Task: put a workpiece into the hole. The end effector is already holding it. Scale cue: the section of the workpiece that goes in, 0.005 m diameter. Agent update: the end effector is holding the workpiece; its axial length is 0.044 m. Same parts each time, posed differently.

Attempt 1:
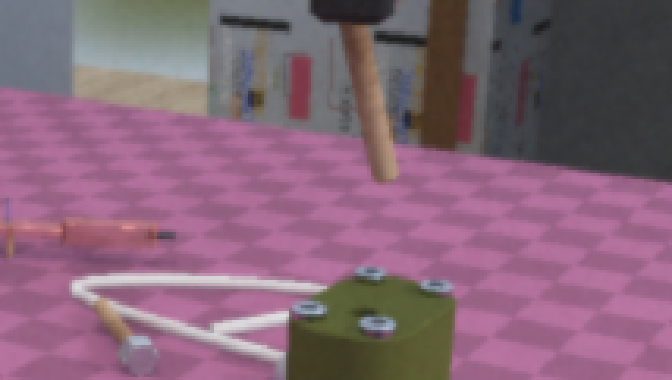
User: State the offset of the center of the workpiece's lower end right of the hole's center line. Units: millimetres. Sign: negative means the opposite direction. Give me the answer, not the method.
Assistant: 2.9
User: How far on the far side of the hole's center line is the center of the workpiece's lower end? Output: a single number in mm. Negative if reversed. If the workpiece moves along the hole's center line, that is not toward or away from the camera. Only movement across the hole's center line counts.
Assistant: -0.2
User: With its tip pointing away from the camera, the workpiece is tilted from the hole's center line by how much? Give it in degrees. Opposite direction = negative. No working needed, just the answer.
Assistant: 4
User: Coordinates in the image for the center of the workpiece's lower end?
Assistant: (385, 179)
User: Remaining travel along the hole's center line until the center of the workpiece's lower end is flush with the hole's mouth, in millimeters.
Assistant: 26.4 mm

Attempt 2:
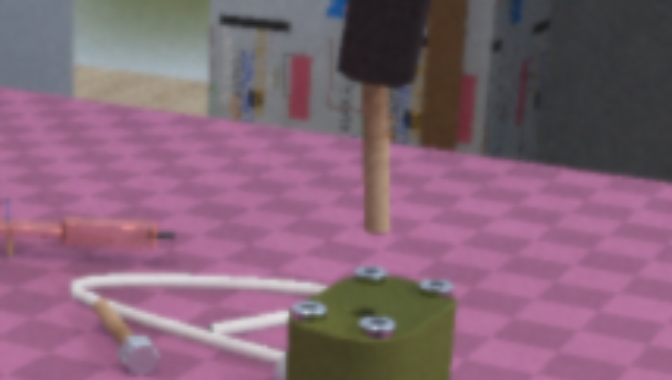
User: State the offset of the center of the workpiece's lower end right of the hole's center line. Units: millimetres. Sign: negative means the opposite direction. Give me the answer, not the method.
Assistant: 2.0
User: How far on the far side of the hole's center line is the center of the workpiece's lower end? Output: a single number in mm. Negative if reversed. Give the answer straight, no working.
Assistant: 9.1
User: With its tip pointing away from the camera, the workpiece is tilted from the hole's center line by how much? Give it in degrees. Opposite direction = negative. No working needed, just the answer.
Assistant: -2
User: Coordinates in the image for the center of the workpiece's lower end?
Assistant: (377, 232)
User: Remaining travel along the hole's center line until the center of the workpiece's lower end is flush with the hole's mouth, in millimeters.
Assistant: 13.4 mm

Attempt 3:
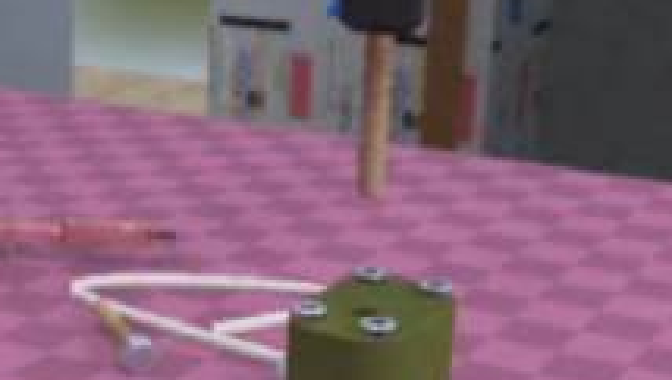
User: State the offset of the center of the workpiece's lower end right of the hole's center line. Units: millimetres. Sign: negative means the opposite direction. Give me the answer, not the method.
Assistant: 0.0
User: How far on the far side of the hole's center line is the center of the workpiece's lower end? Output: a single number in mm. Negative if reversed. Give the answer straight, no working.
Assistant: 0.0
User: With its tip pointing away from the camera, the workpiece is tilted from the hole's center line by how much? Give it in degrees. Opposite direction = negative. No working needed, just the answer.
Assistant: 0
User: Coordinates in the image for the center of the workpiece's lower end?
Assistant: (369, 194)
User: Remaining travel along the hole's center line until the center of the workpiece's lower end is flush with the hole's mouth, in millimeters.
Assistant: 23.4 mm

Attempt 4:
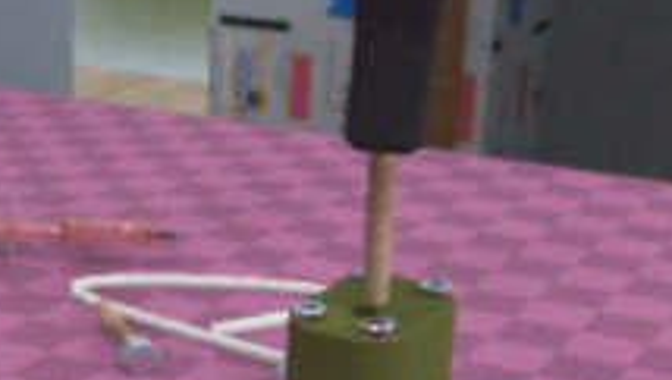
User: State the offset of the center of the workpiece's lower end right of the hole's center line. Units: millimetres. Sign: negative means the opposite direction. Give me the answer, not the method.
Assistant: 2.3
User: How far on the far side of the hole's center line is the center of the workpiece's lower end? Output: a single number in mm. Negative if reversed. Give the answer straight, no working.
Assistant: 3.2
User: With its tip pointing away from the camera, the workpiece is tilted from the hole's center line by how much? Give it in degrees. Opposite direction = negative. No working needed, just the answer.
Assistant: 0
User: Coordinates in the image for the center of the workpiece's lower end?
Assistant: (374, 303)
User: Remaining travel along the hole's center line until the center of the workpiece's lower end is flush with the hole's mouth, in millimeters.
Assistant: 0.8 mm

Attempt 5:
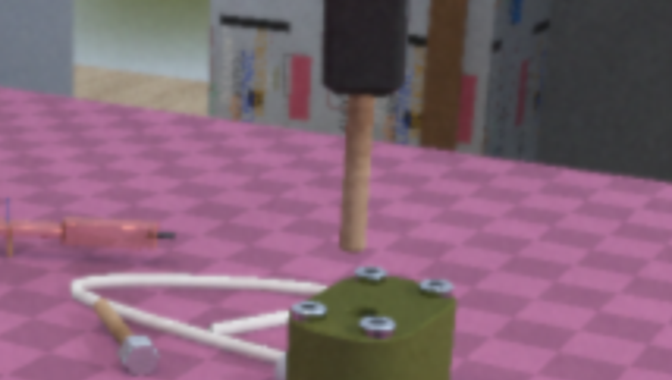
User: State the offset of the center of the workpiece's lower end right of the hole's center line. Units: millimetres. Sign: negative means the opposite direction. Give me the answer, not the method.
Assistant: -2.6
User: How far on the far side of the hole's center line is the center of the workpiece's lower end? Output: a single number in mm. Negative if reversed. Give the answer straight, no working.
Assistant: 1.7
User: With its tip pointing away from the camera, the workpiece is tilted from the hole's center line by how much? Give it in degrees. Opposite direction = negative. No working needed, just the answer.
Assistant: -1
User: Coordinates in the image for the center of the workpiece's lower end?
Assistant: (351, 250)
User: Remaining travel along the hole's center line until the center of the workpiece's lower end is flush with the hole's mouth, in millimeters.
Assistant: 11.8 mm

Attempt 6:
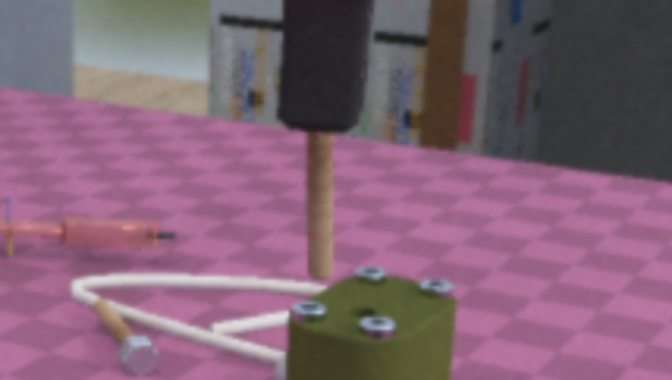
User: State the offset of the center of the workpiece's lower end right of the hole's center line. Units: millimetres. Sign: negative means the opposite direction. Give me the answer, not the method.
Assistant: -8.3
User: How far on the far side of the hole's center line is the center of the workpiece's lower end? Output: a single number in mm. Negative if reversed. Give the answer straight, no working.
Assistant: 3.4
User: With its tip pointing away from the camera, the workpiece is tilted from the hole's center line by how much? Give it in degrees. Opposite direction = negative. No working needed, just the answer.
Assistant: 7
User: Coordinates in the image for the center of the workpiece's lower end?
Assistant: (320, 276)
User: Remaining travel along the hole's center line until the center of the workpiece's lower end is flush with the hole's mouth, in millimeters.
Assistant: 5.6 mm

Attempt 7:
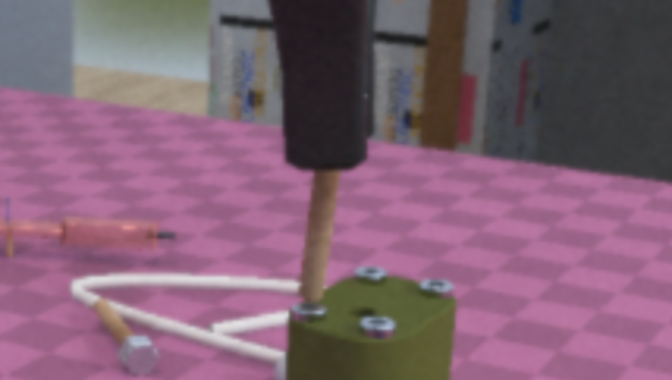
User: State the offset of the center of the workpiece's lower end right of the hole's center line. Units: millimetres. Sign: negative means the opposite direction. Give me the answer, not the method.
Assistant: -10.1
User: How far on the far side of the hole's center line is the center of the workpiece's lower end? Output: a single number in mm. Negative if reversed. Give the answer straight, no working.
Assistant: 4.4
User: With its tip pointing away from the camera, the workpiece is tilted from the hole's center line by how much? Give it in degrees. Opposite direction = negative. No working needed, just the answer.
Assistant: 12
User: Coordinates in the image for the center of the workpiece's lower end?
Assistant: (310, 296)
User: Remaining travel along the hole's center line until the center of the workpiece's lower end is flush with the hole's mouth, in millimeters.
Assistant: 0.9 mm

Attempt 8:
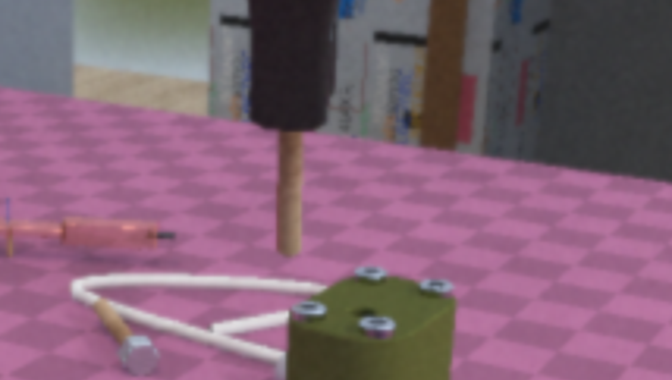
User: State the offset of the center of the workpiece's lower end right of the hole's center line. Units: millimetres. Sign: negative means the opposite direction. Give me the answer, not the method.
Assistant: -15.0
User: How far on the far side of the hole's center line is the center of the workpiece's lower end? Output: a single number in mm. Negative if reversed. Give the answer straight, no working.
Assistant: 17.9
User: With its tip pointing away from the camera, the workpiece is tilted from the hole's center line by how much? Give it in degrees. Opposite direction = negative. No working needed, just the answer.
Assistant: 14
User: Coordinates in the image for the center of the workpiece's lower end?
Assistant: (288, 252)
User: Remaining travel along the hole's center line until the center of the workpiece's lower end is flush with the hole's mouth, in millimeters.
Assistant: 5.6 mm
